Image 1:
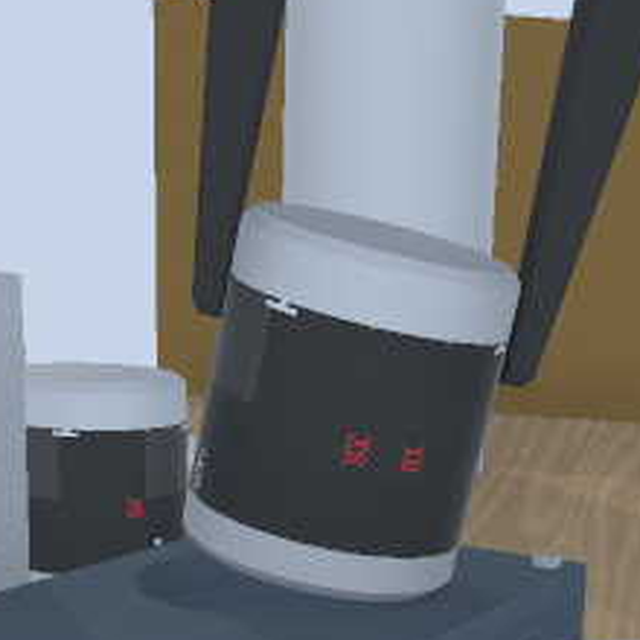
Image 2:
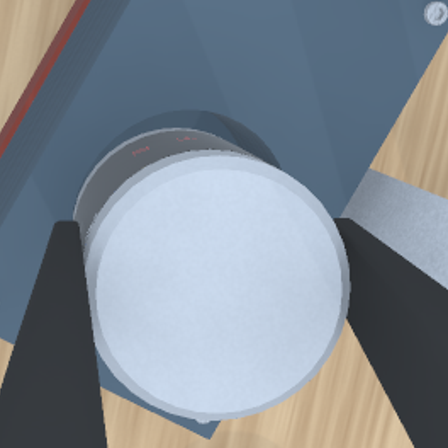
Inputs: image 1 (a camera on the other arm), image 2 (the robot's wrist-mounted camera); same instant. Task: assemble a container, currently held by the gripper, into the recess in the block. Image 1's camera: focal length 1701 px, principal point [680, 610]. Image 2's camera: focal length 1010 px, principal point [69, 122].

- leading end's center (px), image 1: [317, 555]
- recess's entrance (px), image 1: [294, 579]
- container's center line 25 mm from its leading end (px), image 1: [348, 412]
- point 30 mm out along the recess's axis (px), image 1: [296, 400]
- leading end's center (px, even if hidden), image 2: [174, 229]
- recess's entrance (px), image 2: [183, 224]
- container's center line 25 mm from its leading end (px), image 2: [191, 254]
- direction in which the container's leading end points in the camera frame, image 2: [-0.04, -0.09, 1.00]
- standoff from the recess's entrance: 4.3 mm
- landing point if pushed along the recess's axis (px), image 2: [167, 224]
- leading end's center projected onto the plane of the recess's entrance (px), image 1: [317, 580]

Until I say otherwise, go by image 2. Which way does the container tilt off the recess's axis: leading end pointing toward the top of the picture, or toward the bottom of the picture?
down

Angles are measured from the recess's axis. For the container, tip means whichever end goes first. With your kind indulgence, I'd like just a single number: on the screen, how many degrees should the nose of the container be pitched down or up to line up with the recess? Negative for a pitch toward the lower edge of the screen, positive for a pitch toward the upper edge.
+5°

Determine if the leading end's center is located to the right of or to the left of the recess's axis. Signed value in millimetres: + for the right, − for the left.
-3.7

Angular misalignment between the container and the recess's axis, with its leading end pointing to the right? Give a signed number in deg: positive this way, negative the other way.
11

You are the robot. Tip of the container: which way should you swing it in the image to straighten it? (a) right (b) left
b

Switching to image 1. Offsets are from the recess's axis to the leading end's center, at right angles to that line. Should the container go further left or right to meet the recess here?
left

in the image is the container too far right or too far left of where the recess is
too far right
